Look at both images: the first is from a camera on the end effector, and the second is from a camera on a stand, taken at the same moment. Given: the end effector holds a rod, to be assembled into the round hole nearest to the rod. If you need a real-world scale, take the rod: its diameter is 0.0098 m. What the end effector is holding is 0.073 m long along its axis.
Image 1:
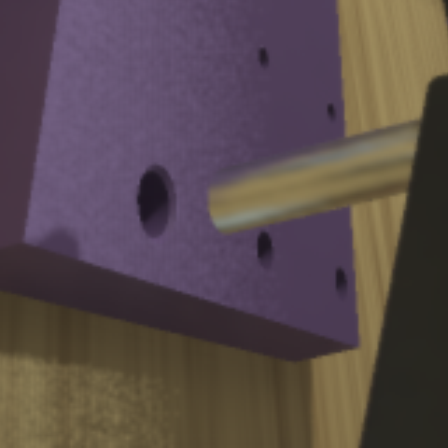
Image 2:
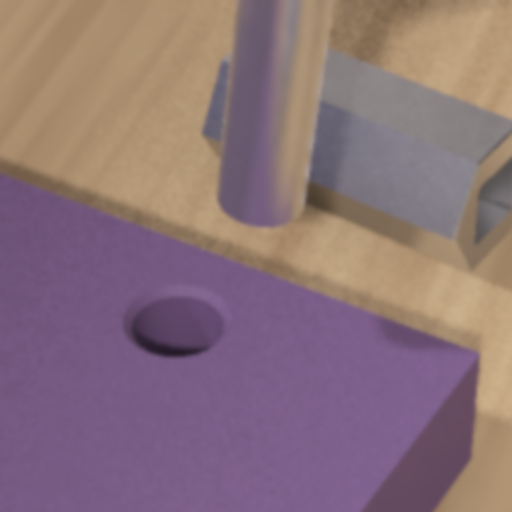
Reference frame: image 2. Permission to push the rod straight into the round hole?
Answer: No. Tilt the rod's rear end 7 degrees left, pivoting on its leading end. Shift the rod 10.1 mm left. Then slide it straight in.
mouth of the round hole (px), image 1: (158, 202)
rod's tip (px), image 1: (225, 200)
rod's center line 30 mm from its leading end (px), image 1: (392, 160)
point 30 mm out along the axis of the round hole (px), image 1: (316, 163)
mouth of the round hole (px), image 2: (177, 320)
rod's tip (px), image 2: (260, 198)
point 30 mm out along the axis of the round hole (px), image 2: (162, 108)
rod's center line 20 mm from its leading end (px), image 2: (279, 47)
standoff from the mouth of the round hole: 17.6 mm
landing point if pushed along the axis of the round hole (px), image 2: (263, 318)
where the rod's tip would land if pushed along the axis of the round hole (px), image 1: (128, 225)
